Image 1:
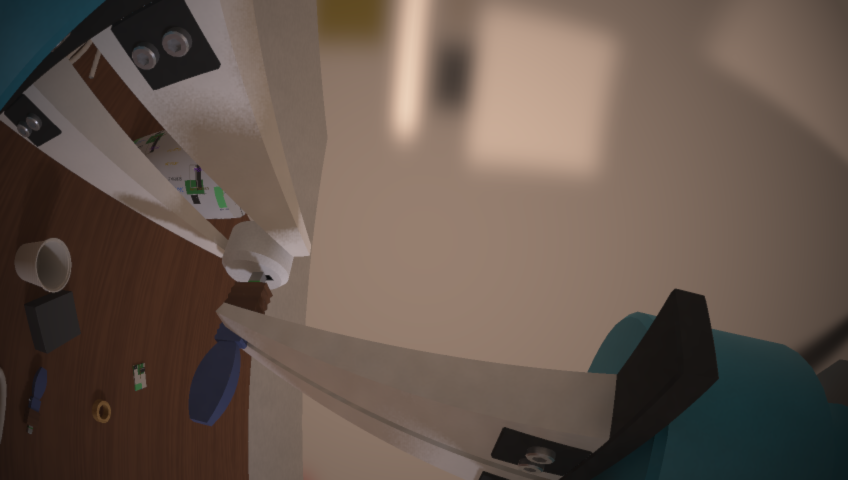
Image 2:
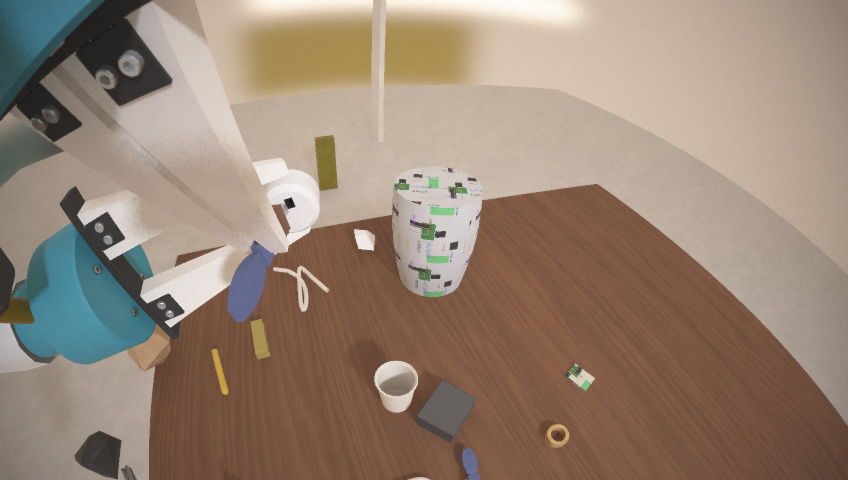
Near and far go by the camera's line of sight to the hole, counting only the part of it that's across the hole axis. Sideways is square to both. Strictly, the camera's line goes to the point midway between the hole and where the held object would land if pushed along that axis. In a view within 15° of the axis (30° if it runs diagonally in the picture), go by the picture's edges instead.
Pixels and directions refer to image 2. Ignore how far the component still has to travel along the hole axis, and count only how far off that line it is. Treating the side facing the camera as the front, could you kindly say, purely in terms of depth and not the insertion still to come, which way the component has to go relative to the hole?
Toward the front
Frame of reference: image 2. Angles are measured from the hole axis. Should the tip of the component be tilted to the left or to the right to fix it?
The tip should be tilted to the left.
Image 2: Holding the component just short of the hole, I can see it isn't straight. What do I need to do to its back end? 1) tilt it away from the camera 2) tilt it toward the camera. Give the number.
2
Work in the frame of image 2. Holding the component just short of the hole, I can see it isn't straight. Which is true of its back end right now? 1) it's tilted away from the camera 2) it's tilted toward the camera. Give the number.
1
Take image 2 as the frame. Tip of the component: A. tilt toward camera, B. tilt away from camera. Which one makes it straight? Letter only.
B
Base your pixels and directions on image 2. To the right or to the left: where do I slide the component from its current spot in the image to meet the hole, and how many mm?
To the right, 2.4 mm
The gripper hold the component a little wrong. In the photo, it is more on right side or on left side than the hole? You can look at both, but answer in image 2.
Left side
